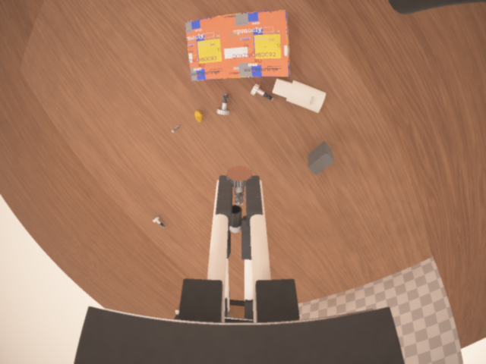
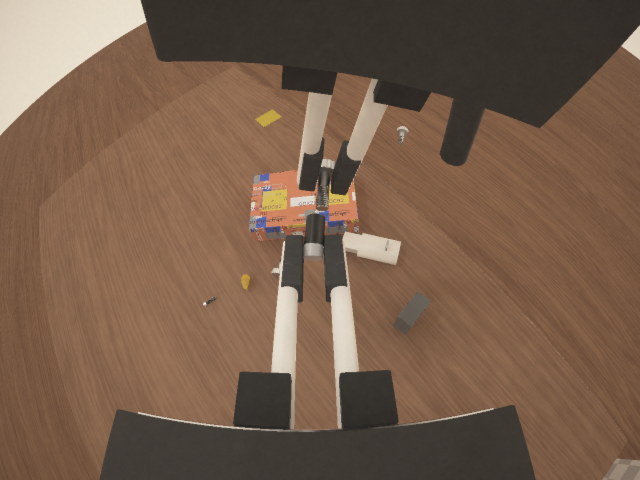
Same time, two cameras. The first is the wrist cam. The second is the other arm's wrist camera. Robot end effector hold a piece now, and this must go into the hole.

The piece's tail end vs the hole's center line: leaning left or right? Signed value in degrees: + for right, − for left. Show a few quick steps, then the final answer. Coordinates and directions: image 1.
Leading end at (239, 202)
30 mm back along its center line: (239, 173)
If it were straight, that would be at (239, 174)
The difference has a component of 0.1 px left
At about 1.34 px/mm, that's 0.1 / 1.34 = 0.1 mm
Its tail end leans asin(0.1 / 30) = 0° that way
Final answer: 0
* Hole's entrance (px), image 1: (235, 209)
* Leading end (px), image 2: (321, 208)
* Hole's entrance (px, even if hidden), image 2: (316, 217)
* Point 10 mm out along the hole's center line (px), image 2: (317, 202)
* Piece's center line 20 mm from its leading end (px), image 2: (323, 180)
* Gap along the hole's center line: 6.9 mm
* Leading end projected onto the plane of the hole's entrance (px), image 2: (321, 219)
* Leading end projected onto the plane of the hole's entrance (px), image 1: (239, 207)
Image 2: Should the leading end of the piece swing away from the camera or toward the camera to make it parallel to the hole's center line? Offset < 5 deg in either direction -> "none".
none
